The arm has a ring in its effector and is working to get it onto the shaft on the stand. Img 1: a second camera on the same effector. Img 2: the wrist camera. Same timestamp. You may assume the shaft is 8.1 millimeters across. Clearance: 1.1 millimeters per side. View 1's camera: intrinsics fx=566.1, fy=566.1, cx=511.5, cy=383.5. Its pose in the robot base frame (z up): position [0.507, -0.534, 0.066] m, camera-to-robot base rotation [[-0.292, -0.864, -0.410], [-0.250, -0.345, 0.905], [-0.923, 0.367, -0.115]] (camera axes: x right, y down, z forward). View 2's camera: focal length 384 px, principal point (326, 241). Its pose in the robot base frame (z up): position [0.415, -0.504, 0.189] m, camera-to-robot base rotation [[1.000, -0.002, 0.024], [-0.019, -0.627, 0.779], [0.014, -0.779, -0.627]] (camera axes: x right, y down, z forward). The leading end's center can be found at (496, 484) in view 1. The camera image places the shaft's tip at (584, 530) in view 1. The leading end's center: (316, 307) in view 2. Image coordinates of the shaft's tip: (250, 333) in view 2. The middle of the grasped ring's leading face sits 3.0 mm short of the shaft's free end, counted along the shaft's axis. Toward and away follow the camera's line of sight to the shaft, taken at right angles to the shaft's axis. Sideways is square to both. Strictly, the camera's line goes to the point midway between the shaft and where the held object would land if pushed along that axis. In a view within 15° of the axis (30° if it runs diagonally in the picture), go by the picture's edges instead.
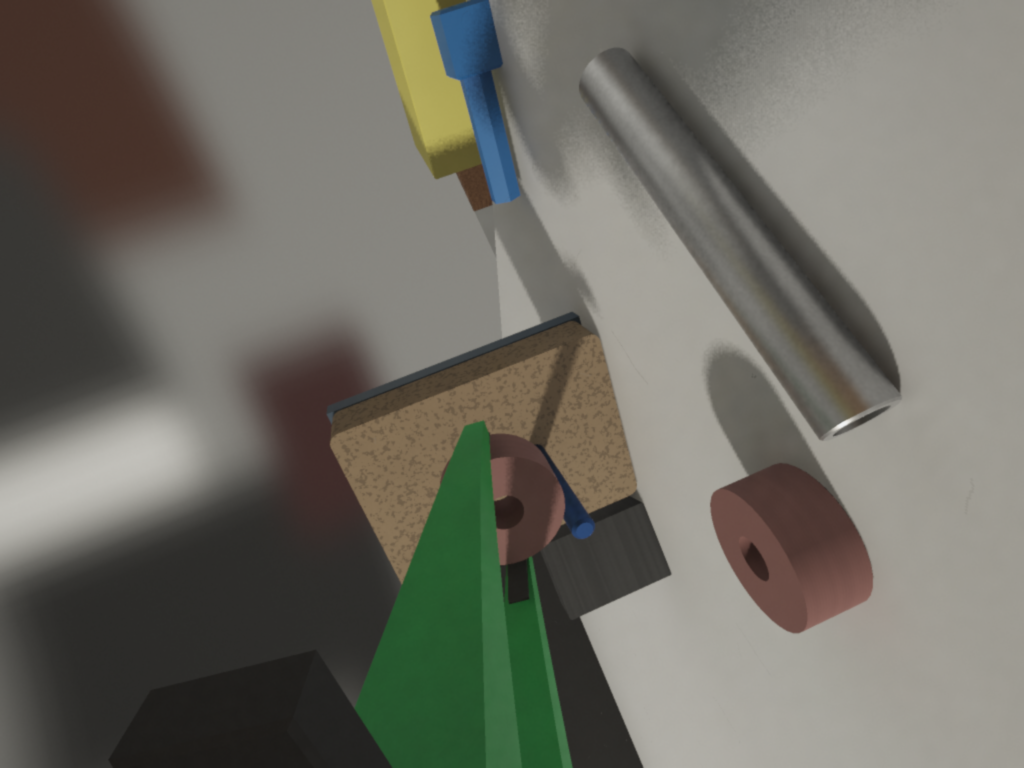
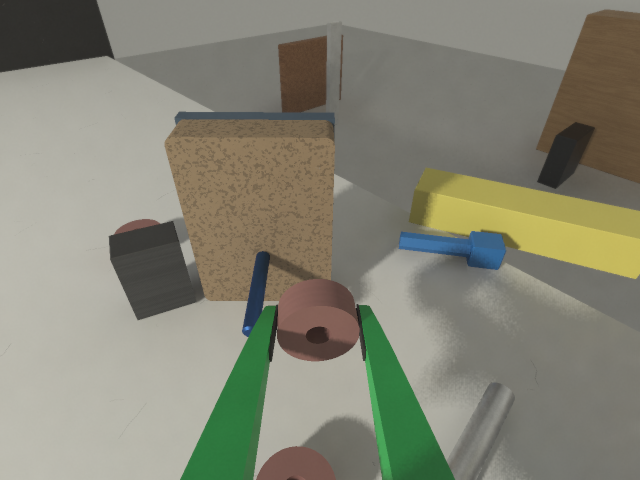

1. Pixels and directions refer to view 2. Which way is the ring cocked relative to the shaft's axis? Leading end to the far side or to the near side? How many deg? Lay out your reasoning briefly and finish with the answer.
Leading end at (316, 307)
10 mm back along its center line: (317, 324)
If it were straight, that would be at (316, 325)
The difference has a component of 0.9 px to the near side
At about 1.57 px/mm, that's 0.9 / 1.57 = 0.6 mm
Its back end leans asin(0.6 / 10) = 3° that way, so its leading end points to the far side
Final answer: 3 degrees to the far side
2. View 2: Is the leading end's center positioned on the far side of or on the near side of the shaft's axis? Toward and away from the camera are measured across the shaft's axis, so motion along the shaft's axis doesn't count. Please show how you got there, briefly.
View 2: leading end at (316, 307), shaft at (250, 333)
View 1: leading end at (496, 484), shaft at (584, 530)
Let g be the gap along the axis, d the offset away from view 2's camera, and s the offset to the right in view 2
s ≈ 28.8 mm
In view 2 it looks -14.5 mm out along the axis: 0.8 g + 0.6 d - 0.06 s = -14.5
In view 1 it looks -15.0 mm across the axis (right is positive): 0.95 d + 0.32 s = -15.0
Solving: g = 3.2 mm, d = -25.5 mm
Final answer: Near side
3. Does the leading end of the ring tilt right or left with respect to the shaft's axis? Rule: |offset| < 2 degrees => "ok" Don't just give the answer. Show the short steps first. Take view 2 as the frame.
Leading end at (316, 307)
10 mm back along its center line: (317, 324)
If it were straight, that would be at (316, 325)
The difference has a component of 1.1 px right
At about 2.4 px/mm, that's 1.1 / 2.4 = 0.5 mm
Its back end leans asin(0.5 / 10) = 3° that way, so its leading end points left
Final answer: Left
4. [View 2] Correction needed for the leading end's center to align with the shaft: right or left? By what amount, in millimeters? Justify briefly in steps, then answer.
Leading end at (316, 307), shaft at (250, 333)
Gap along the axis ≈ 3.0 mm
Pushed straight on, it lands at (316, 302)
Its miss has a component of 63.1 px right
Scale that way ≈ 2.19 px/mm
Offset = 63.1 / 2.19 = 28.8 mm
Final answer: 28.8 mm left
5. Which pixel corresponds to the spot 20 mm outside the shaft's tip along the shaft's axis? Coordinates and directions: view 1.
(609, 569)
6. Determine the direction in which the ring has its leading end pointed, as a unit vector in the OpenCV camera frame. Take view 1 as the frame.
[-0.19, -0.32, 0.93]
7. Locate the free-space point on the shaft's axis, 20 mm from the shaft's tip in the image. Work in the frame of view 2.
(244, 371)
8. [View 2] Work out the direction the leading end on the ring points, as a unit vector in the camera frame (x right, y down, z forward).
[-0.07, -0.59, 0.81]
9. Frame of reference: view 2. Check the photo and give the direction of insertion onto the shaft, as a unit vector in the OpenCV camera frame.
[-0.02, -0.63, 0.78]
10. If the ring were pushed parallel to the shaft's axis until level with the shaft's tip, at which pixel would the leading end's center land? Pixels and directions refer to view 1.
(493, 479)
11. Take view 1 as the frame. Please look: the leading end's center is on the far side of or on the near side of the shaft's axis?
Near side
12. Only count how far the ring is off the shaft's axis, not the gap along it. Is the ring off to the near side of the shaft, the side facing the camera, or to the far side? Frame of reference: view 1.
near
